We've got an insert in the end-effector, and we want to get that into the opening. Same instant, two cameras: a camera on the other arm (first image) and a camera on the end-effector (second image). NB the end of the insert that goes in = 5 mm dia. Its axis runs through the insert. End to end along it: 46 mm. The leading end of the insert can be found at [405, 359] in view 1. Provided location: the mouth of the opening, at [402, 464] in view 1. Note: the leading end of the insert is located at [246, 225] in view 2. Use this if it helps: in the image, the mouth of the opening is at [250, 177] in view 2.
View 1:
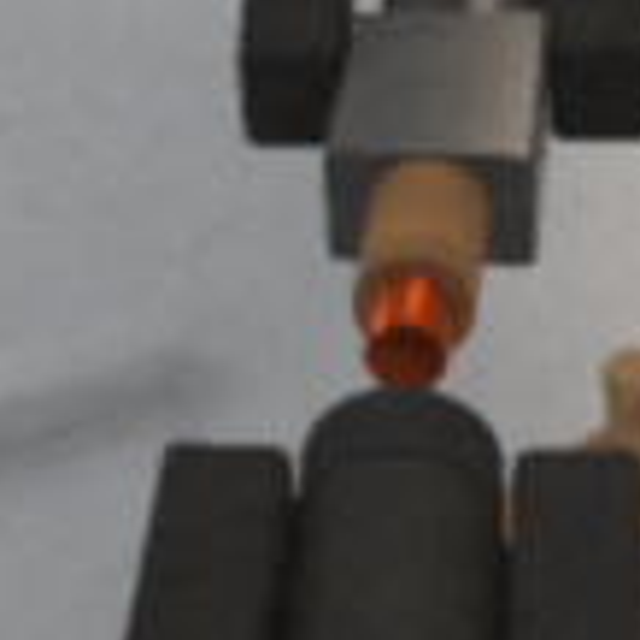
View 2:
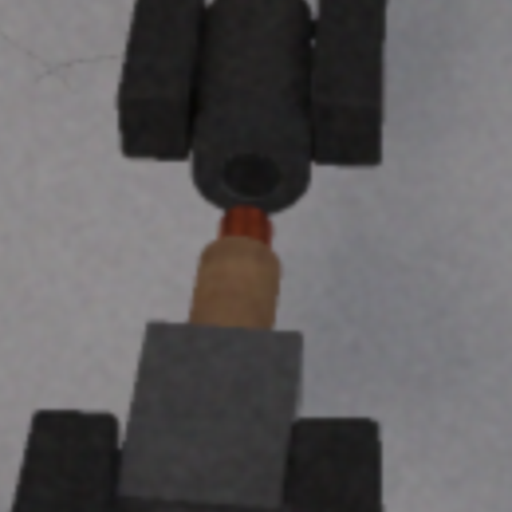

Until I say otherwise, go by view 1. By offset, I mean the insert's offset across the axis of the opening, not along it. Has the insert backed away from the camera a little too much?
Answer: No

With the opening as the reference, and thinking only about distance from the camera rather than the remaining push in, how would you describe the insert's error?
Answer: Closer to the camera than the target

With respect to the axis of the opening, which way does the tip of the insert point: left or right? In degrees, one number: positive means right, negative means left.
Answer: -4

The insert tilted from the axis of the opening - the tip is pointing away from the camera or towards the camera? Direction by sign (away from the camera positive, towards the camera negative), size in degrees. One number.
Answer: 0
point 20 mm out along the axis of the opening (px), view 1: [410, 270]
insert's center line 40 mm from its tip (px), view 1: [460, 30]
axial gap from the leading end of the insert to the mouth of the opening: 0.008 m
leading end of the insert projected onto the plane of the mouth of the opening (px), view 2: [250, 165]
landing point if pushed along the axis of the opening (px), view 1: [401, 442]
